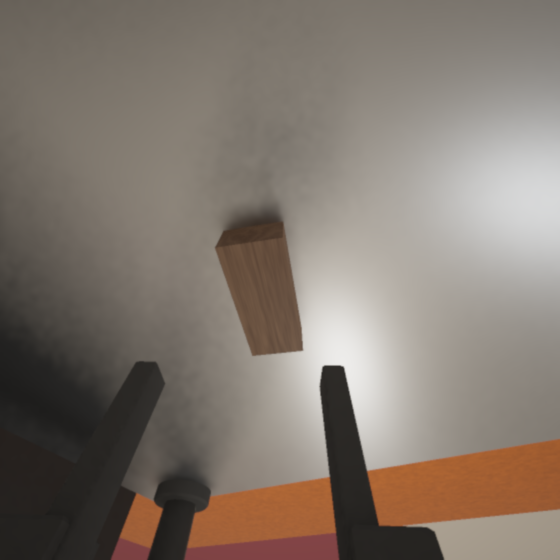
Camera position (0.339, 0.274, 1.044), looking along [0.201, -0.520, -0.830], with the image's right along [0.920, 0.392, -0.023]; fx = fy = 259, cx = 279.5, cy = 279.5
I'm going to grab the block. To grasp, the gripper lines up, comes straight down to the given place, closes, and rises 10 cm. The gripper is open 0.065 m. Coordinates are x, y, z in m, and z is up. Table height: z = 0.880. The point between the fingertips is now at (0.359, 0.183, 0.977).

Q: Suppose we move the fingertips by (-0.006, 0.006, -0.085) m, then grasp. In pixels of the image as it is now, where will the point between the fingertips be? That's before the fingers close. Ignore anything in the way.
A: (254, 256)

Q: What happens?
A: It's held firmly, and lifts cleanly.
